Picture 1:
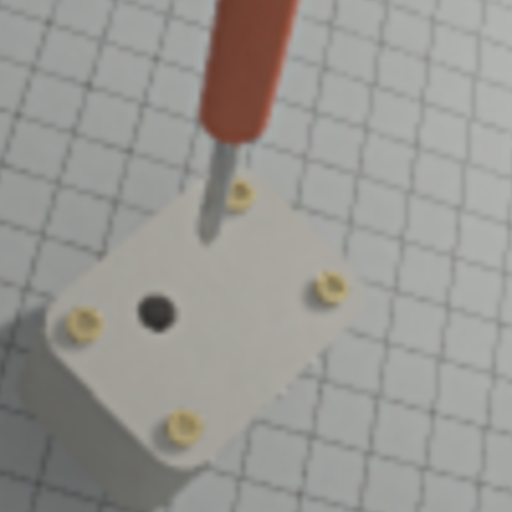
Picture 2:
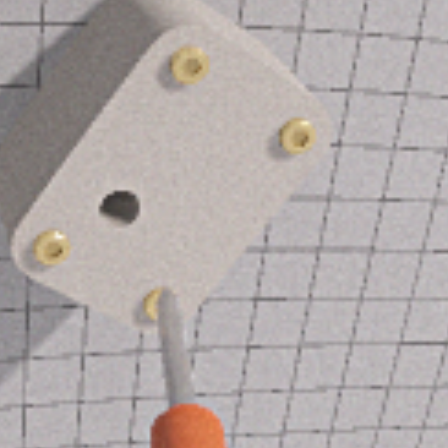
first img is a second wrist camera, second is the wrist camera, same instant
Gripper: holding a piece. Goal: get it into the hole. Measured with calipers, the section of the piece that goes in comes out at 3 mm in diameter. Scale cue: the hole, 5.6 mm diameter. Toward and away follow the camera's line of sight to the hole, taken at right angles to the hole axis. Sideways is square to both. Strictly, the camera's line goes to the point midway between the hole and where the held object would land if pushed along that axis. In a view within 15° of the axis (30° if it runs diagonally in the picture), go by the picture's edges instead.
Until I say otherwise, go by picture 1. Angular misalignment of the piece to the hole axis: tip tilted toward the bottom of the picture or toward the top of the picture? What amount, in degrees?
2° down

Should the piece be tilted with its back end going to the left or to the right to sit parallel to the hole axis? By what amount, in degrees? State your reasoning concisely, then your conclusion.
Tip at (205, 246)
30 mm back along its center line: (233, 112)
If it were straight, that would be at (282, 124)
The difference has a component of 47.4 px to the left
At about 9.46 px/mm, that's 47.4 / 9.46 = 5.0 mm
Its back end leans asin(5.0 / 30) = 10° that way, so its tip points to the right
Answer: 10° right

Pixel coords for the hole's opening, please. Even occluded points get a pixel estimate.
(157, 312)

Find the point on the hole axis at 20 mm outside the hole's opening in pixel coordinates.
(195, 251)

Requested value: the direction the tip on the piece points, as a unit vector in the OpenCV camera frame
[-0.10, 0.51, 0.85]

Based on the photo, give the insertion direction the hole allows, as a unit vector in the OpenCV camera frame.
[-0.26, 0.47, 0.84]

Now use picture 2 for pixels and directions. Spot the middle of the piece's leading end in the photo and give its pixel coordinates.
(165, 286)

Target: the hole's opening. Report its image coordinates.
(119, 209)

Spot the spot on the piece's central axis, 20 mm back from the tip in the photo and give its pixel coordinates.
(178, 379)

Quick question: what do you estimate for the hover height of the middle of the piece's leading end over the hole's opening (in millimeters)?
21.9

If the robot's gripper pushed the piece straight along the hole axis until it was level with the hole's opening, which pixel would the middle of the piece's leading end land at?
(125, 207)

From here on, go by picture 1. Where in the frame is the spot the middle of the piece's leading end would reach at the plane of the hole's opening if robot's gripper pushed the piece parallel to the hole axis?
(162, 313)

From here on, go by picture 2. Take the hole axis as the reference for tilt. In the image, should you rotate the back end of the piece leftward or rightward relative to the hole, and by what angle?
Rightward, 9°

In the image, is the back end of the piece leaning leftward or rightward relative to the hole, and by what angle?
Leftward, 9°

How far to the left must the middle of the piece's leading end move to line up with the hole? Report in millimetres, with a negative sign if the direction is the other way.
0.7

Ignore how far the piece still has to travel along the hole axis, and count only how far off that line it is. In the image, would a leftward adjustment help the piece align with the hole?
Yes
